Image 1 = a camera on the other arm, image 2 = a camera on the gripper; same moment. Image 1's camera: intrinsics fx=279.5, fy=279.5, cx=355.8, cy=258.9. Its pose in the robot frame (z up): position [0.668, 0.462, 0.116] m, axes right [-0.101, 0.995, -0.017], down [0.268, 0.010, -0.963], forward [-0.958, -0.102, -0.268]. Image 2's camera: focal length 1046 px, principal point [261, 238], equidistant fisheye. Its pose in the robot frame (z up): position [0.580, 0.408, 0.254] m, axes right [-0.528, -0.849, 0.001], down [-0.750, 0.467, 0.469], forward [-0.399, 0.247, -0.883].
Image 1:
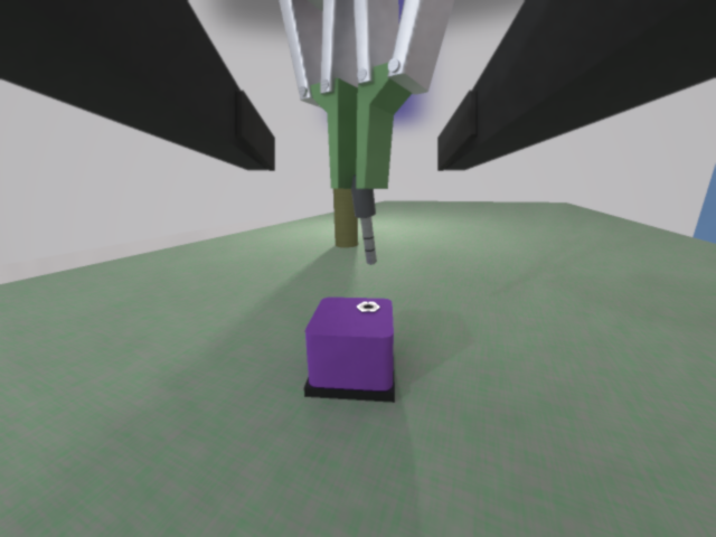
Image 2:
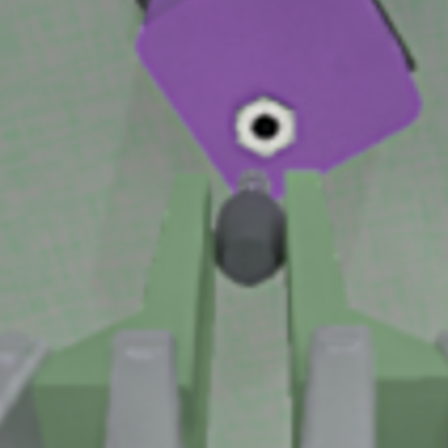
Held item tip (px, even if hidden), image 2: [253, 184]
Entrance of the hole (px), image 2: [265, 127]
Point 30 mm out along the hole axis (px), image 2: [265, 184]
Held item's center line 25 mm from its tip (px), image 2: [251, 216]

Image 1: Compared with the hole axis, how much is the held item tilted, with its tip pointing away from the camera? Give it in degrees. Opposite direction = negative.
+10
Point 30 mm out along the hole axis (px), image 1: [368, 260]
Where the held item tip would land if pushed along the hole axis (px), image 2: [254, 128]
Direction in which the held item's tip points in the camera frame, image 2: [0.01, -0.28, 0.96]

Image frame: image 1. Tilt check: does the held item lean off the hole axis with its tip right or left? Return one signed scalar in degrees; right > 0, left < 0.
+6
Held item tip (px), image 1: [371, 263]
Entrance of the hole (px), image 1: [368, 306]

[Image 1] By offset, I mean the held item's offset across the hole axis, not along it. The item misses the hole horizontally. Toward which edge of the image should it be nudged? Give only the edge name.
left

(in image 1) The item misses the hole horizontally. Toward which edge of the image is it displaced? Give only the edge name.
right
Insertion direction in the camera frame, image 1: [0.02, 0.96, 0.27]
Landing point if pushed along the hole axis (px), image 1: [371, 307]
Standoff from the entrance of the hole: 28.8 mm
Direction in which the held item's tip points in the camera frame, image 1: [0.14, 0.90, 0.42]
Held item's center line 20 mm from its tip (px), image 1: [367, 231]
